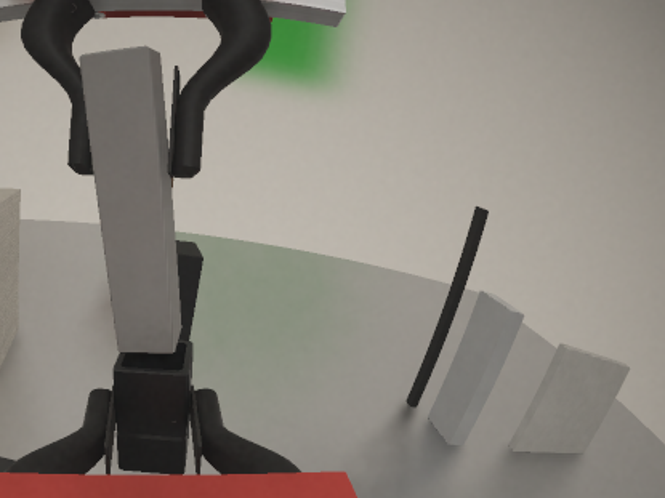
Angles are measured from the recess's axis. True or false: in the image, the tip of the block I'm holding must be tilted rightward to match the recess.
False

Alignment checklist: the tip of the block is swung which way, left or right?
right

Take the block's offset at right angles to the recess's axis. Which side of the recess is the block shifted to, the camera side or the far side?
The far side, 3.9 mm.

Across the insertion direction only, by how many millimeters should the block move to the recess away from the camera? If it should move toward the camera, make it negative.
-3.9 mm

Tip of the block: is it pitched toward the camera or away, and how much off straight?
Away, 3.0°

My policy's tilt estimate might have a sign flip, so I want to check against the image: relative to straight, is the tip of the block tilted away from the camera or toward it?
The tip is tilted away from the camera.

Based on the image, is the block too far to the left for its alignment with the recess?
Yes

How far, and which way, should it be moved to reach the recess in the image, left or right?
1.1 mm right
